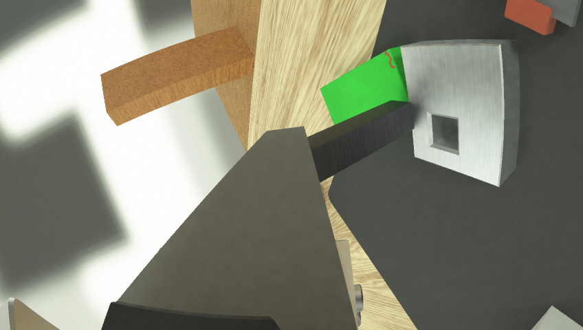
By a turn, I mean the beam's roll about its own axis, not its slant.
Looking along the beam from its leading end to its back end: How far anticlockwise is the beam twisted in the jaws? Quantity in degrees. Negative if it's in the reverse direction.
-14

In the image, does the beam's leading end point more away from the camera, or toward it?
Away
